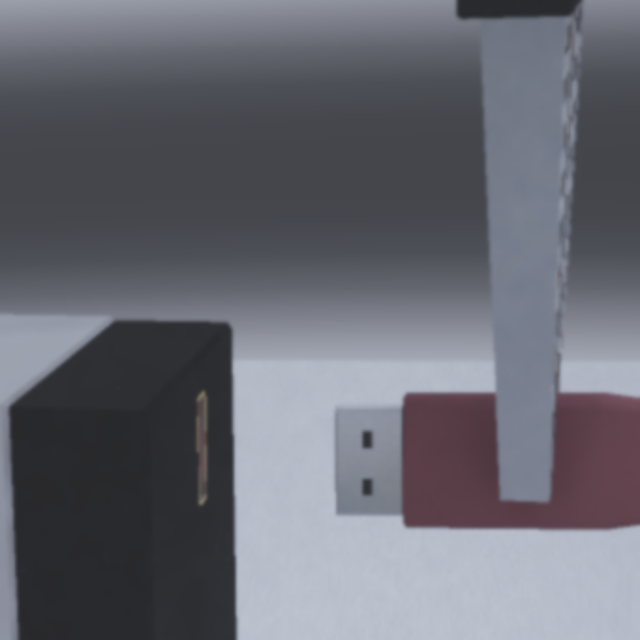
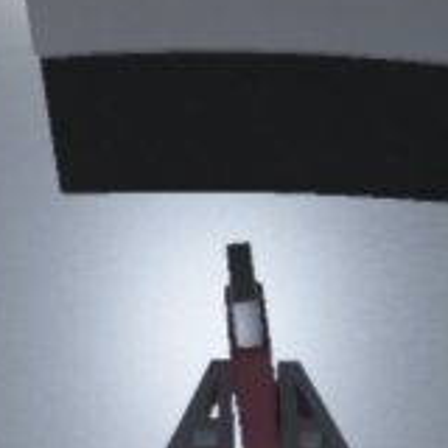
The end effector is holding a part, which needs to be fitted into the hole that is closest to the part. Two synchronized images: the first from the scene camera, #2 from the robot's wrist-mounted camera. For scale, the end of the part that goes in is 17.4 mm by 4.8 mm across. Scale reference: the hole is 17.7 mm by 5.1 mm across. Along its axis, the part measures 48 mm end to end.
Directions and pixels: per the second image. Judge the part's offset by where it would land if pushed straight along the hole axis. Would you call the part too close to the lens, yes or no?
Yes
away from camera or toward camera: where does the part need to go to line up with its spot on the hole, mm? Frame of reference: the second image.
away from camera, 3.4 mm
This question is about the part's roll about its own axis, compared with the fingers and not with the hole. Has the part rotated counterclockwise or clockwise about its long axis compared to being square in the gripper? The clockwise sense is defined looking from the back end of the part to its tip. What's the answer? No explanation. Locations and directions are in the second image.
Clockwise
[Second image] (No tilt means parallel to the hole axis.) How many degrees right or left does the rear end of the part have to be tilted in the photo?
7° left.
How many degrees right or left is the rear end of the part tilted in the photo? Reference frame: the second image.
7° right.
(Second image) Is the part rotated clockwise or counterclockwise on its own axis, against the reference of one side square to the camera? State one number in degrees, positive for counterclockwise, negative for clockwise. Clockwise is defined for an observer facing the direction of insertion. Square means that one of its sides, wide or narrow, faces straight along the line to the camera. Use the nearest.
0
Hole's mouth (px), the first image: (201, 448)
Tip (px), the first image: (335, 460)
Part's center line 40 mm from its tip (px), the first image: (595, 461)
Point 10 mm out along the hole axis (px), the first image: (260, 450)
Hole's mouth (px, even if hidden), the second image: (322, 145)
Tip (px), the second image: (241, 270)
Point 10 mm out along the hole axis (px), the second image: (317, 197)
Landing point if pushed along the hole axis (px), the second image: (244, 149)
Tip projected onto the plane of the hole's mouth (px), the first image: (186, 454)
